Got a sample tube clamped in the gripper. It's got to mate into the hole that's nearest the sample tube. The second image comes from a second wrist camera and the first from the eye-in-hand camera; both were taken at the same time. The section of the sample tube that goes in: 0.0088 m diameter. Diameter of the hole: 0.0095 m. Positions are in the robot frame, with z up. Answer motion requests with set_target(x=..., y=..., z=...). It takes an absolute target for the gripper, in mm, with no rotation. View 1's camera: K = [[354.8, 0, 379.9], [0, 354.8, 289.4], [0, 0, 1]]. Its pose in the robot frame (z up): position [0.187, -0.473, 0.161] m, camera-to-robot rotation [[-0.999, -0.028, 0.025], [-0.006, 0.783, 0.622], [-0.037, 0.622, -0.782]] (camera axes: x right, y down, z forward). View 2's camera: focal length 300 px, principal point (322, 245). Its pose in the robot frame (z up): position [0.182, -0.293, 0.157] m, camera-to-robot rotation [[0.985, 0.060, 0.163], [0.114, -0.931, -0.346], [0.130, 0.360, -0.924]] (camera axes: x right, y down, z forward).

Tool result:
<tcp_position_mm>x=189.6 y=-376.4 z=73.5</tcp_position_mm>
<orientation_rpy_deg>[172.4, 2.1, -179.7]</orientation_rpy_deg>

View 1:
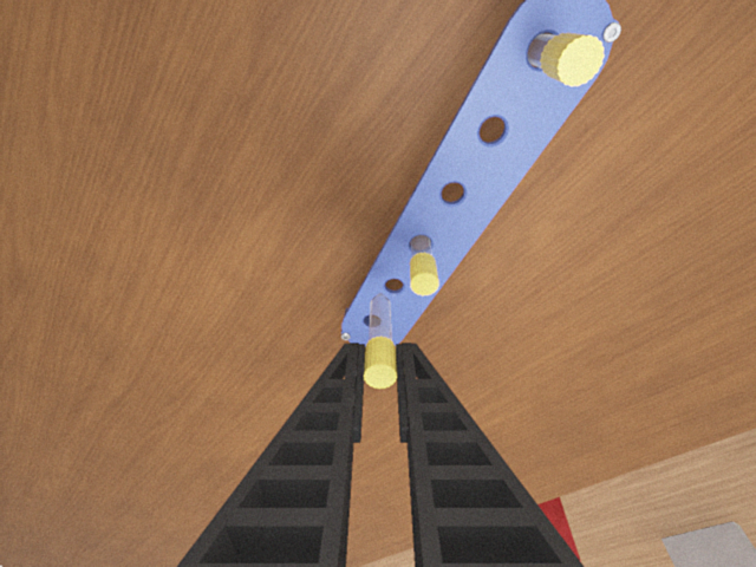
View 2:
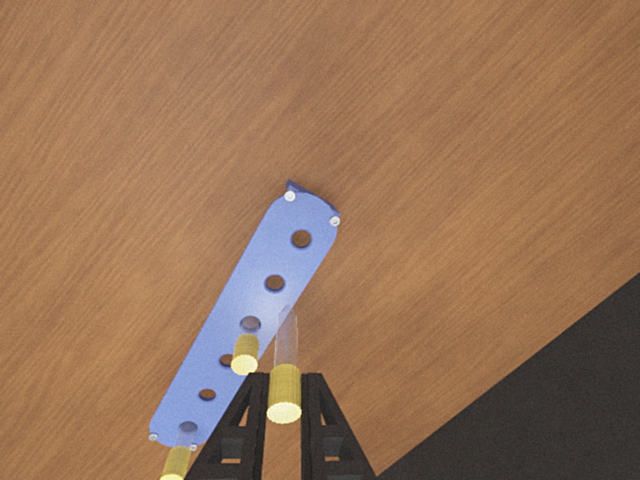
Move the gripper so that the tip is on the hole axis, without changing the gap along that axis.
set_target(x=183.2, y=-371.4, z=73.5)

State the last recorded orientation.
[172.4, 2.1, -179.7]

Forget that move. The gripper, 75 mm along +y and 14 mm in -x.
set_target(x=175.6, y=-301.4, z=73.5)
